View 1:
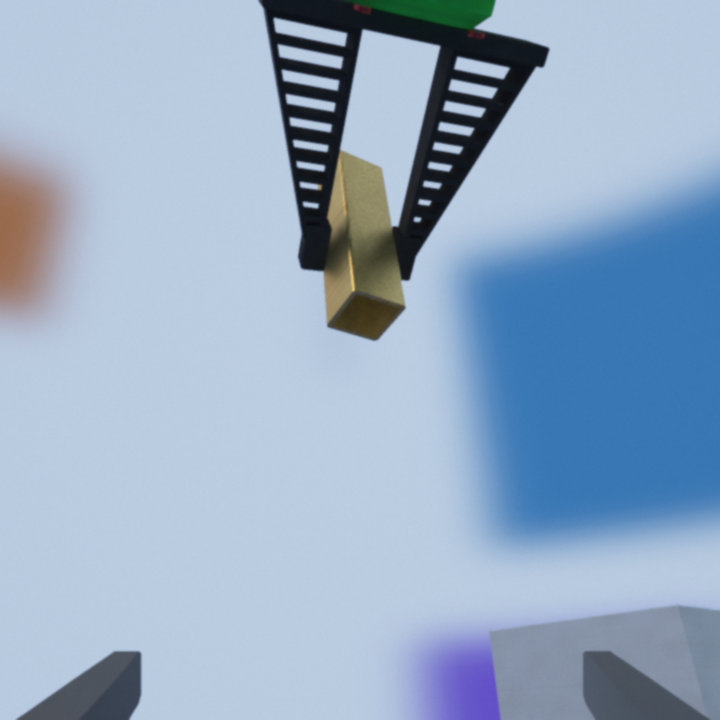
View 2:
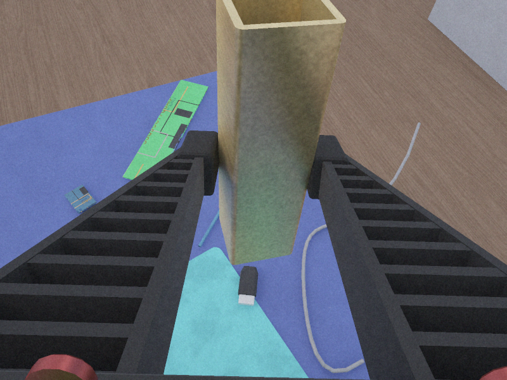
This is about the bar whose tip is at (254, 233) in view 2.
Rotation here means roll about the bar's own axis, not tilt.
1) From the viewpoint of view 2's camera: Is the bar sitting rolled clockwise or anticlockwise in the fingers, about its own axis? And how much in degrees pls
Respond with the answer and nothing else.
15° anticlockwise

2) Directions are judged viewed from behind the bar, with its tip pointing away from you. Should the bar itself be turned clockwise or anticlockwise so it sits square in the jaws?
Clockwise

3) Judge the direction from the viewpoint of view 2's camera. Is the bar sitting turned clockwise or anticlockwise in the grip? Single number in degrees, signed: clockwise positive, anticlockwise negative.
-15
